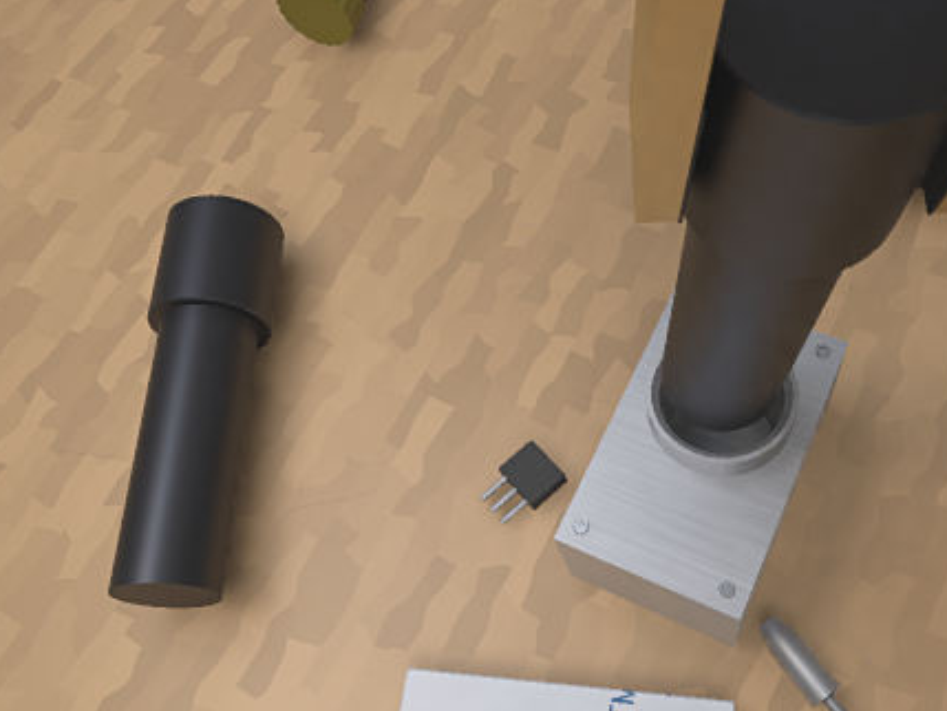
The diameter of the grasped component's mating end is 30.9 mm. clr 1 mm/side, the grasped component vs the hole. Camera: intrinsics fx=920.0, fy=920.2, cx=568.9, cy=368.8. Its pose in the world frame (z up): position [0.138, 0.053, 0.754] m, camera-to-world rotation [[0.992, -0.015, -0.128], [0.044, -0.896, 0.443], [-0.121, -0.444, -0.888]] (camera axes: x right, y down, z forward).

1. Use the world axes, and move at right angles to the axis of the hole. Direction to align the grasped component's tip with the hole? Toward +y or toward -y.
-y
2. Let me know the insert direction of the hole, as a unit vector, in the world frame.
[0.00, 0.00, -1.00]
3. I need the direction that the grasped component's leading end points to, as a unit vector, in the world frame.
[-0.10, 0.07, -0.99]
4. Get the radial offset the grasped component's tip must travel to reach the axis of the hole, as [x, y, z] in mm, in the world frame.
[0.4, -3.1, 0.0]
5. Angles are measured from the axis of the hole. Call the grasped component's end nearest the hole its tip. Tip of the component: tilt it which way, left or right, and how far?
6.1° to the right
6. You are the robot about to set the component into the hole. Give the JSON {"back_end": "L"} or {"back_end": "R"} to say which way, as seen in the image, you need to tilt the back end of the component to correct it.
{"back_end": "L"}
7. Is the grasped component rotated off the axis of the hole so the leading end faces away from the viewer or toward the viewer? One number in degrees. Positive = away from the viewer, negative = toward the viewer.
3.3
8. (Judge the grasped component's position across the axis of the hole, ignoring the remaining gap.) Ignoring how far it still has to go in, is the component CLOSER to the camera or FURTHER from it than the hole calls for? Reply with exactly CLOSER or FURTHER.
FURTHER
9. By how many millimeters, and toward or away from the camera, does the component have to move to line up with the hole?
3.0 mm toward the camera.
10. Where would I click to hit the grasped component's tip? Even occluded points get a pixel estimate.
(720, 375)
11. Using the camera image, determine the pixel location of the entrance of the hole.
(721, 392)
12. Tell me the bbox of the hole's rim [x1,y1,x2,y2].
[658, 337, 785, 450]
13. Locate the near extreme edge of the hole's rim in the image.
(718, 450)
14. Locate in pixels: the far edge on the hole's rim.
(724, 337)
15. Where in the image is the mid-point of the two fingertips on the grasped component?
(797, 156)
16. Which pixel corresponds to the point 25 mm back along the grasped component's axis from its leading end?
(733, 335)
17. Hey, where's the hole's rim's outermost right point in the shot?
(785, 396)
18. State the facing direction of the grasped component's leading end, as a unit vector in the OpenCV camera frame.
[0.02, 0.38, 0.92]
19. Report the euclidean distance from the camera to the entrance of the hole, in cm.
24.5 cm
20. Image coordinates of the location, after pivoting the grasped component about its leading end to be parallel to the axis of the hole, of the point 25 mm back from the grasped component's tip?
(722, 328)
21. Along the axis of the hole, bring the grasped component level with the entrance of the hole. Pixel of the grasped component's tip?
(719, 381)
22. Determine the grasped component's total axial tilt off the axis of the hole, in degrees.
6.9°
